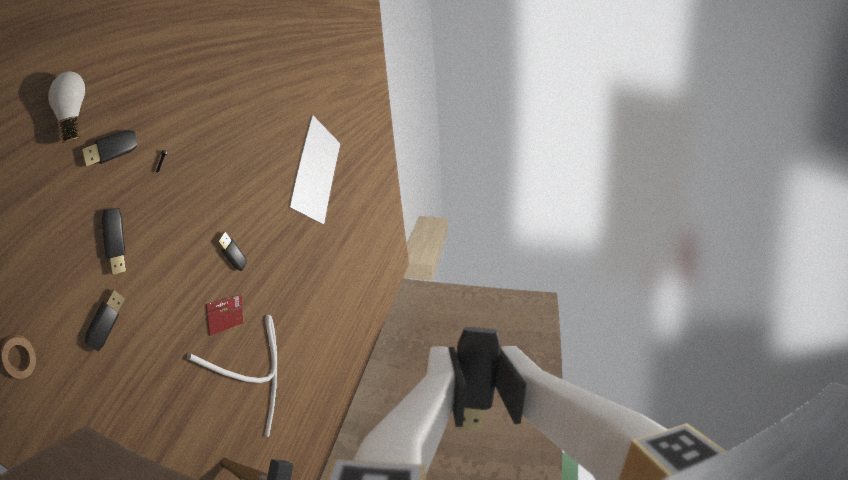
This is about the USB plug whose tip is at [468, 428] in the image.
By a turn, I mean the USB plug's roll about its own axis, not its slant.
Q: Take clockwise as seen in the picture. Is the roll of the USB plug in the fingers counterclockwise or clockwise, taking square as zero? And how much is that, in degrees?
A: 14° clockwise
